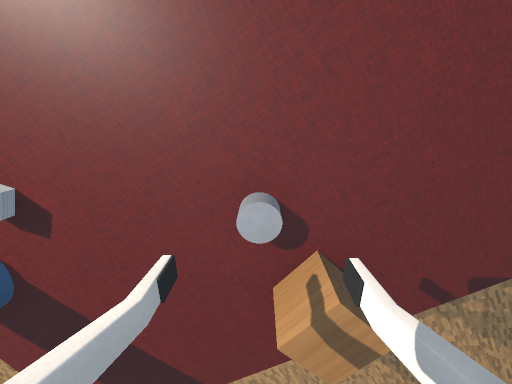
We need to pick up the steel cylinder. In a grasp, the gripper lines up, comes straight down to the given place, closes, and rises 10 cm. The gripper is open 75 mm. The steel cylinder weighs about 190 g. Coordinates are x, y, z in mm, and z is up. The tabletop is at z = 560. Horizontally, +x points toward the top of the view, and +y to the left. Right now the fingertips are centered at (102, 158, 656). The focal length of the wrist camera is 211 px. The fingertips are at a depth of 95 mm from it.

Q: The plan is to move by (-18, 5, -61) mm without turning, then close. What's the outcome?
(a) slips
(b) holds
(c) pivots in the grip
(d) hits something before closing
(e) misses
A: e

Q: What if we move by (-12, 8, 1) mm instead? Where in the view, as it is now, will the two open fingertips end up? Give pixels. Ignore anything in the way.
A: (161, 289) and (323, 293)

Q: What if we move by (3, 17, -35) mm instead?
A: (170, 223) and (294, 225)

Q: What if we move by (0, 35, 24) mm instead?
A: (51, 309) and (267, 314)

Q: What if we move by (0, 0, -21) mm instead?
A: (191, 241) and (329, 243)

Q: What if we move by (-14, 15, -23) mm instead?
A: (168, 260) and (298, 262)
